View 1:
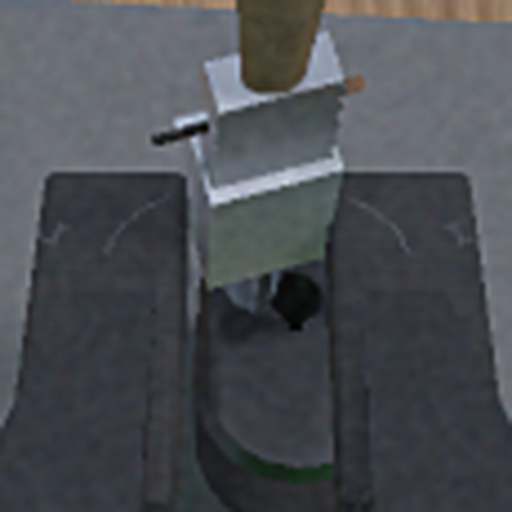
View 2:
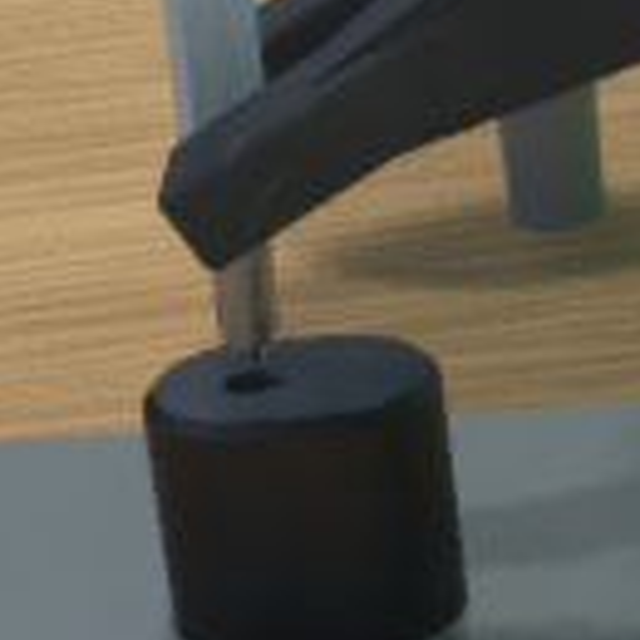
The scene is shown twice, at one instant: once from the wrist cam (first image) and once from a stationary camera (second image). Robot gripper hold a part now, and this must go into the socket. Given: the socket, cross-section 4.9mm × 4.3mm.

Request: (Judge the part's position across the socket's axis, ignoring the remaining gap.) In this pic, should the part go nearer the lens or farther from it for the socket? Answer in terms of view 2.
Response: Farther
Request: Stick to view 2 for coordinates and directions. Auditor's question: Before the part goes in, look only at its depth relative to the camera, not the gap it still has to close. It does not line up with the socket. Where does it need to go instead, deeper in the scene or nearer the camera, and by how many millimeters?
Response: Deeper in the scene, 3.9 mm
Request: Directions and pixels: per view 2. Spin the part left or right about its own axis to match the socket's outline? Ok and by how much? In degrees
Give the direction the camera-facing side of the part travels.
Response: left, 19°
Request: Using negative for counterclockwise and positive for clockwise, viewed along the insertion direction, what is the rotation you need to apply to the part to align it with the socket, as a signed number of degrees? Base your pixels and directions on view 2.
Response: +19°
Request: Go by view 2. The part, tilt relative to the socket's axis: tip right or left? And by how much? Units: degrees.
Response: left, 1°
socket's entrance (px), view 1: (295, 297)
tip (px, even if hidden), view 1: (250, 291)
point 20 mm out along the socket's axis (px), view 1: (307, 215)
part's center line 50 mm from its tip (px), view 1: (276, 49)
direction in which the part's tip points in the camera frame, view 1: [-0.03, 0.45, 0.89]
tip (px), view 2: (248, 357)
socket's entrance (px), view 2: (249, 382)
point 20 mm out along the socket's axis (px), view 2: (215, 141)
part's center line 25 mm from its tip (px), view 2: (212, 46)
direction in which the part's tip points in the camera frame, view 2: [0.10, 0.89, 0.44]
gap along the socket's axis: 3.8 mm
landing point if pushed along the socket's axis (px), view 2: (254, 402)
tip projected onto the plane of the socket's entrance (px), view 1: (249, 305)
